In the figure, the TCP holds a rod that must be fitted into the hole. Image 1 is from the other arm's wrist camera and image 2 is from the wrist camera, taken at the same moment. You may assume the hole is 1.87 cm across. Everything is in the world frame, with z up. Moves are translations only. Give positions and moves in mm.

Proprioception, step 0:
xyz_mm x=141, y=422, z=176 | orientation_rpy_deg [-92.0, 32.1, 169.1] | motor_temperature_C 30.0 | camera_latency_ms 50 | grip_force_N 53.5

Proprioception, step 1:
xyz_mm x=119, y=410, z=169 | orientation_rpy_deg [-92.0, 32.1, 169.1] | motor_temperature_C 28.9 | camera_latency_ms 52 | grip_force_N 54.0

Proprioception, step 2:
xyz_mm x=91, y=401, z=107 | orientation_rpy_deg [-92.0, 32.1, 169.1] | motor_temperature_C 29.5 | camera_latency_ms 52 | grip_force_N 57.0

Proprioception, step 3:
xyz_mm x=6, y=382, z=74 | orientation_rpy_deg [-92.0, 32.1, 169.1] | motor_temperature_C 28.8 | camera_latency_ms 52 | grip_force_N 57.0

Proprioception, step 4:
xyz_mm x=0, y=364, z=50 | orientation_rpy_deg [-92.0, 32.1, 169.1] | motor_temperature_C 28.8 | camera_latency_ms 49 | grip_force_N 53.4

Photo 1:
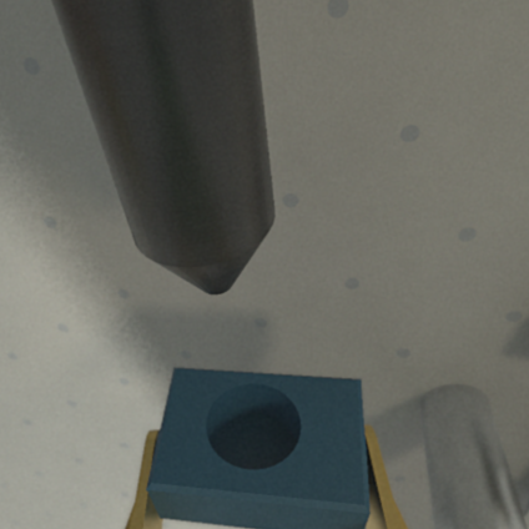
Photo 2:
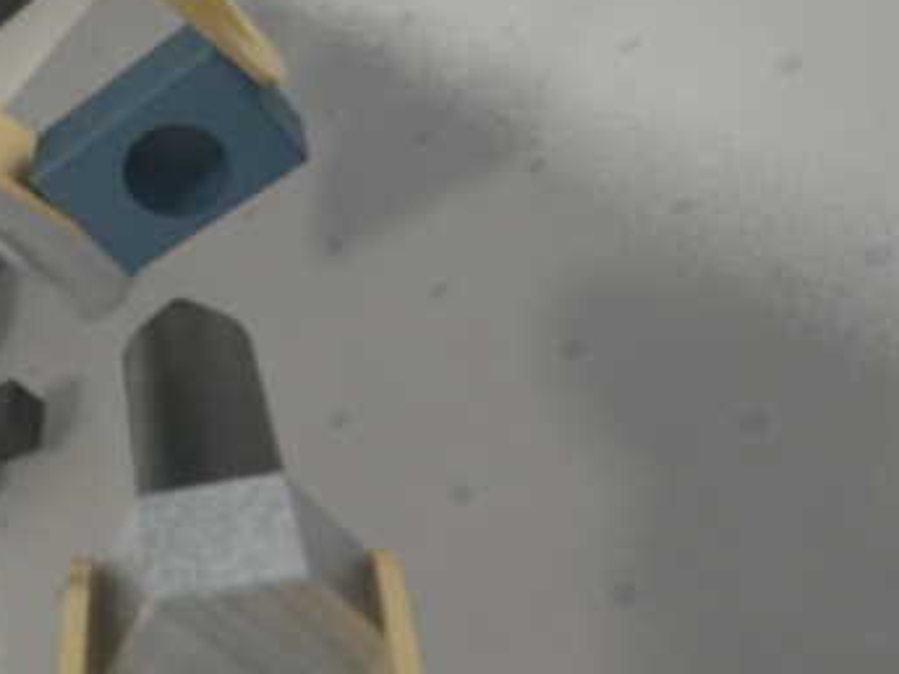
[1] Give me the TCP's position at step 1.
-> x=119, y=410, z=169
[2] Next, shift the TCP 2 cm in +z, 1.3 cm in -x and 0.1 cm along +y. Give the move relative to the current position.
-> x=-13, y=1, z=20
